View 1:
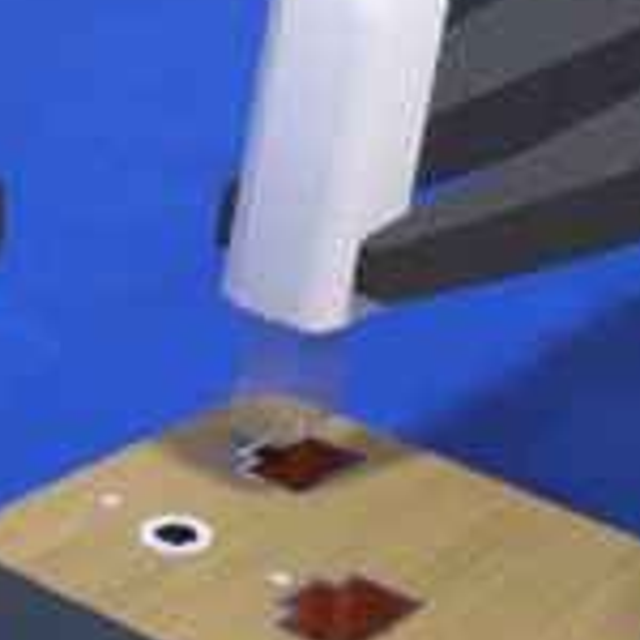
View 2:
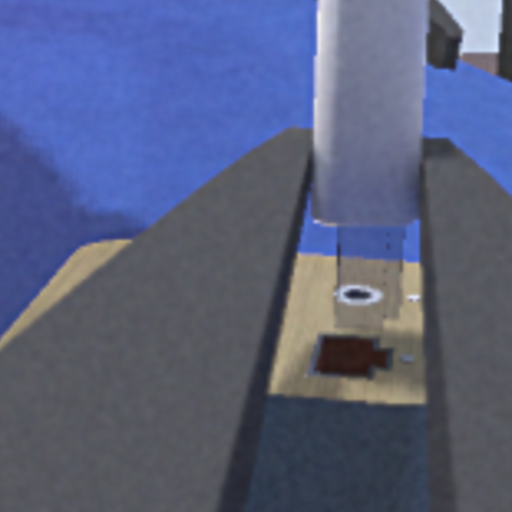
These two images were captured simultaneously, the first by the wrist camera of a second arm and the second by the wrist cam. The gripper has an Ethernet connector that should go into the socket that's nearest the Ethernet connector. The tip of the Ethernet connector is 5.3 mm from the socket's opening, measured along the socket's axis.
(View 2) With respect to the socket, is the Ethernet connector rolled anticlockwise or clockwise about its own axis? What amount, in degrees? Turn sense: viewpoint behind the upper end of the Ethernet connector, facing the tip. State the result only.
anticlockwise, 3°

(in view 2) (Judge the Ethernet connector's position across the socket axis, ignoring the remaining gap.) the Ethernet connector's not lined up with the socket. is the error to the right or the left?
to the right
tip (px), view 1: (285, 423)
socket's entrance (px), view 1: (303, 463)
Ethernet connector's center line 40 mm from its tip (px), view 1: (346, 78)
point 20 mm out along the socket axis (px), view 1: (330, 296)
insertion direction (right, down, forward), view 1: [-0.18, 0.96, 0.21]
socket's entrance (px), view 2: (344, 355)
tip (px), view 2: (360, 312)
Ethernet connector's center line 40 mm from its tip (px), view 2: (372, 30)
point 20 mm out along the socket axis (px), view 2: (354, 216)
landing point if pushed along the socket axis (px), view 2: (357, 348)
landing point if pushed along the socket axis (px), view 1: (278, 466)
